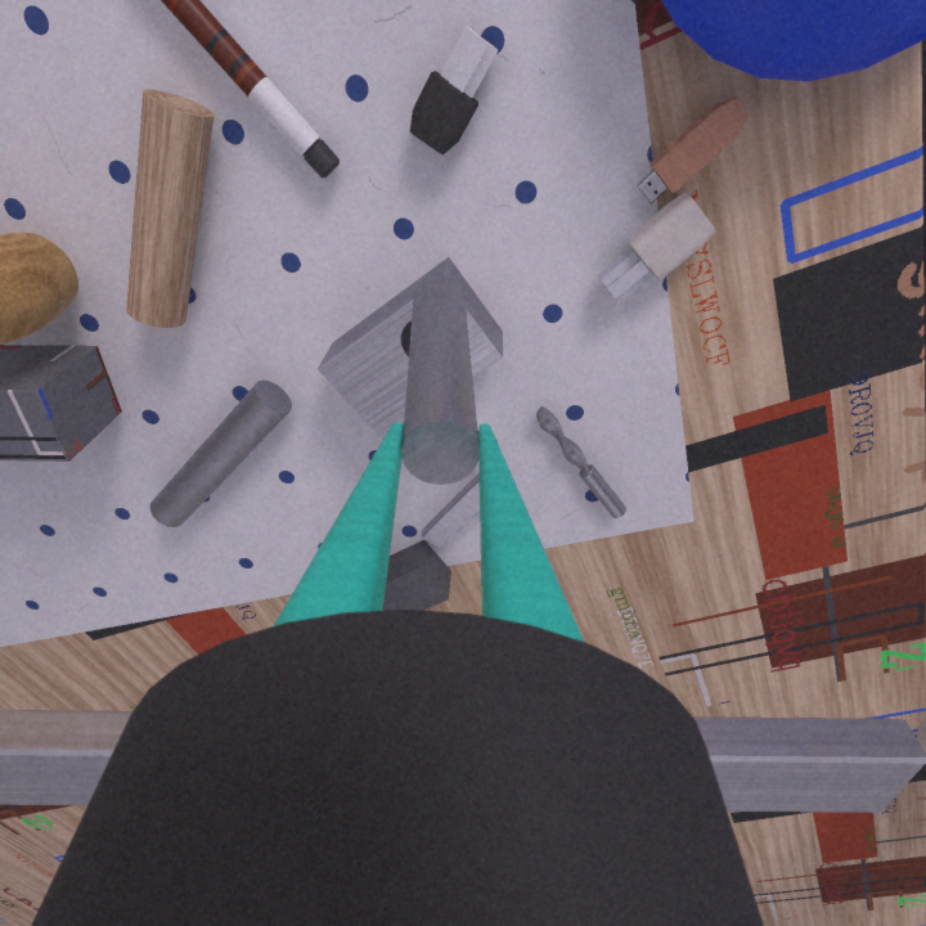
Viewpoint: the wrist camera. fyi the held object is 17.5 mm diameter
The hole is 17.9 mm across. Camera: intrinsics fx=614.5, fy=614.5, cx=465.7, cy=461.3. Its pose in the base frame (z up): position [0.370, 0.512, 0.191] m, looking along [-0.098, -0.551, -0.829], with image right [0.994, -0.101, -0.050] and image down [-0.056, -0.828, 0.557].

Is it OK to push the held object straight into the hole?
No. Swing the held object's tail end 6° to the left, pivoting on its leading end. Shift the held object 1.0 mm to the left and 17.1 mm further from the camera. Then guide it straight in.
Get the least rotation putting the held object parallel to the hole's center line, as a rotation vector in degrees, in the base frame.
[-3, -5, 0]
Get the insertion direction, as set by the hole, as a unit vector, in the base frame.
[0.00, 0.00, -1.00]
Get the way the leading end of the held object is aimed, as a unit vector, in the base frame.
[-0.08, 0.06, -0.99]
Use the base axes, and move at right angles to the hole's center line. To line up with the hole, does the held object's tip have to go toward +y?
no
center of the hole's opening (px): (425, 341)
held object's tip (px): (439, 300)
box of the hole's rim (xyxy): [400, 317, 450, 363]
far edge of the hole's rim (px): (419, 362)
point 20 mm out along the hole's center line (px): (419, 364)
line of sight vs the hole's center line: 24°
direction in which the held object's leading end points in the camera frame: [-0.04, -0.60, 0.80]
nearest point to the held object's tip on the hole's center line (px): (424, 344)
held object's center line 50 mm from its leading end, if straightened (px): (423, 362)
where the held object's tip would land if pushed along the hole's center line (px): (439, 297)
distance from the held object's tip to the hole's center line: 17.1 mm
